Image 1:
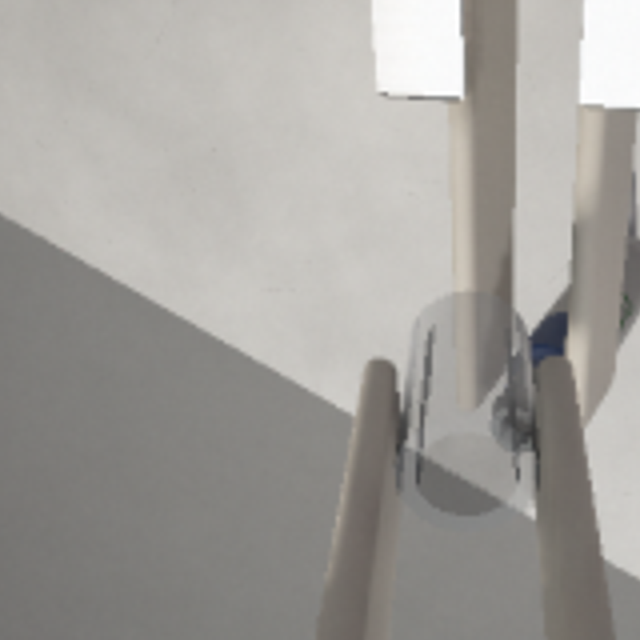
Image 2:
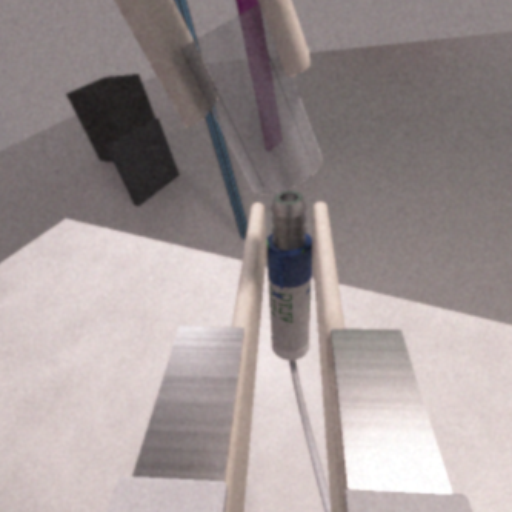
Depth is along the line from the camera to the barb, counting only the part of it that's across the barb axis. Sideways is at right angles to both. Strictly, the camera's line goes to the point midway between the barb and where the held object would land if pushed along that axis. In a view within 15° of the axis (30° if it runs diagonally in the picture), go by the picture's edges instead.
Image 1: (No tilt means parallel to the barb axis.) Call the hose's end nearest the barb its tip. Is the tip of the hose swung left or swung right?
It's swung left.
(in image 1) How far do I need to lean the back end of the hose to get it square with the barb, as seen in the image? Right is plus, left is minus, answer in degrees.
-19.3°
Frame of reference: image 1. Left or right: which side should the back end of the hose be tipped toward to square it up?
Left
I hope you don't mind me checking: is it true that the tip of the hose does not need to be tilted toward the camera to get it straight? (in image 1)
No
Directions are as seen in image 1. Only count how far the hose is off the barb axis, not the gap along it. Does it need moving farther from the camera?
Yes.
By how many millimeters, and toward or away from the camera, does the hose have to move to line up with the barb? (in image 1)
24.1 mm away from the camera.
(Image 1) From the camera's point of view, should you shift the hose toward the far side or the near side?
The far side
